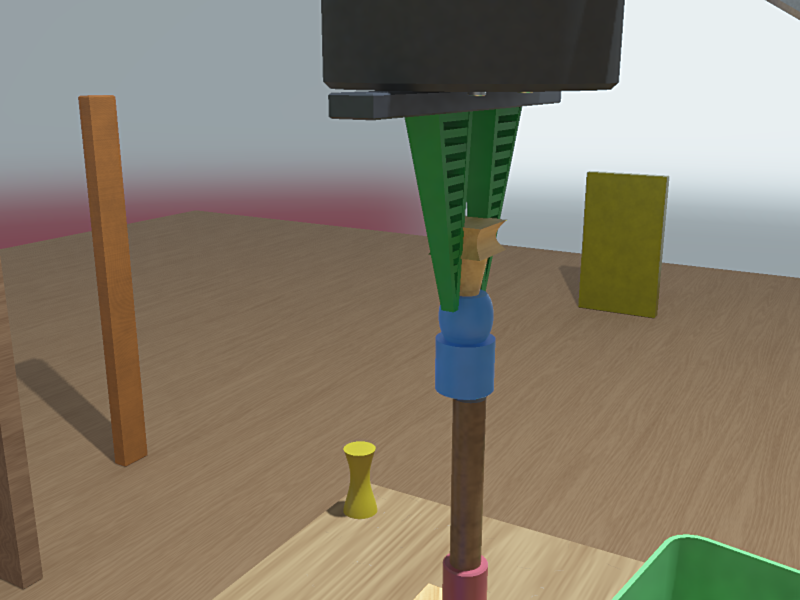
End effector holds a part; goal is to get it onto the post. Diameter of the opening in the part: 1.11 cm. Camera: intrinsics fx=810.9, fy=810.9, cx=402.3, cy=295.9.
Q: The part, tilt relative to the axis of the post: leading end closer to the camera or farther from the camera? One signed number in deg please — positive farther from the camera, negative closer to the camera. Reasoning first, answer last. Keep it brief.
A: Leading end at (464, 388)
50 mm back along its center line: (467, 236)
If it were straight, that would be at (467, 236)
The difference has a component of 0.1 px farther from the camera
At about 0.63 px/mm, that's 0.1 / 0.63 = 0.2 mm
Its upper end leans asin(0.2 / 50) = 0° that way
Final answer: 0
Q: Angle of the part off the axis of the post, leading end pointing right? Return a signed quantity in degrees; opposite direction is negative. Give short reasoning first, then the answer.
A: Leading end at (464, 388)
50 mm back along its center line: (467, 236)
If it were straight, that would be at (467, 236)
The difference has a component of 0.1 px left
At about 3.28 px/mm, that's 0.1 / 3.28 = 0.0 mm
Its upper end leans asin(0.0 / 50) = 0° that way
Final answer: 0
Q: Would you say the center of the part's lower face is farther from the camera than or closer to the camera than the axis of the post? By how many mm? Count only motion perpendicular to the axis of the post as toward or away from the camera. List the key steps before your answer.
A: Leading end at (464, 388), post at (469, 396)
Gap along the axis ≈ 3.4 mm
Pushed straight on, it lands at (464, 398)
Its miss has a component of 2.1 px closer to the camera
Scale that way ≈ 1.19 px/mm
Offset = 2.1 / 1.19 = 1.8 mm
Final answer: closer, 1.8 mm
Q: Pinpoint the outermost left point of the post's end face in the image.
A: (452, 396)
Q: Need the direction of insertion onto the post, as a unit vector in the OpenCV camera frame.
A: [0.00, 0.96, 0.27]
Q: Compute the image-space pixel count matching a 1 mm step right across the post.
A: 3.1
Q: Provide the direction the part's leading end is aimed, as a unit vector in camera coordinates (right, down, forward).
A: [0.00, 0.96, 0.26]
